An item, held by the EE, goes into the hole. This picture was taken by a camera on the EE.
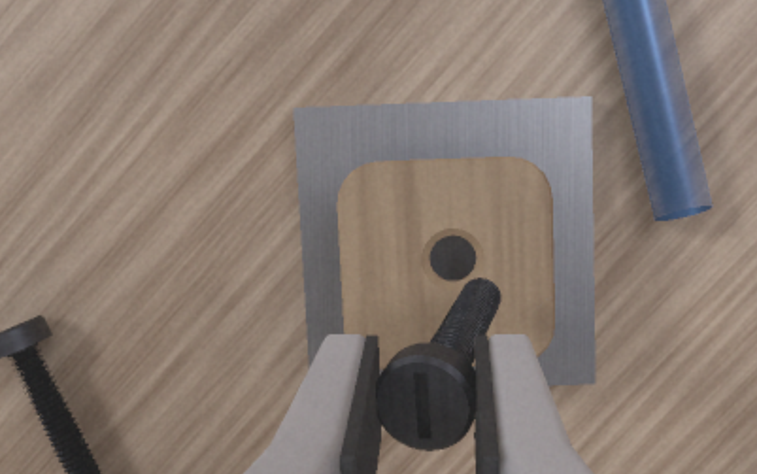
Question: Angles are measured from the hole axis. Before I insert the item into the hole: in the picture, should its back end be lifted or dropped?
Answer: Lifted
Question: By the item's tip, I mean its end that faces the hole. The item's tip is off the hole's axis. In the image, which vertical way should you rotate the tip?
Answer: Down
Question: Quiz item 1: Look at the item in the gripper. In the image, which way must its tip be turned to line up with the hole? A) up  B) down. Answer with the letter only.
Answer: B
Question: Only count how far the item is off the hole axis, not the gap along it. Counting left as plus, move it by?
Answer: 4.1 mm
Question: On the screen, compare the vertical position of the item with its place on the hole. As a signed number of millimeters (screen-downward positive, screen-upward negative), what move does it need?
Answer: -4.0 mm
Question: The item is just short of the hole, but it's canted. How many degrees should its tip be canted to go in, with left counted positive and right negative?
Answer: +11.7°
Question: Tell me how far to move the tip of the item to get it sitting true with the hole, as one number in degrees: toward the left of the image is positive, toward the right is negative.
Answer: 11.7°
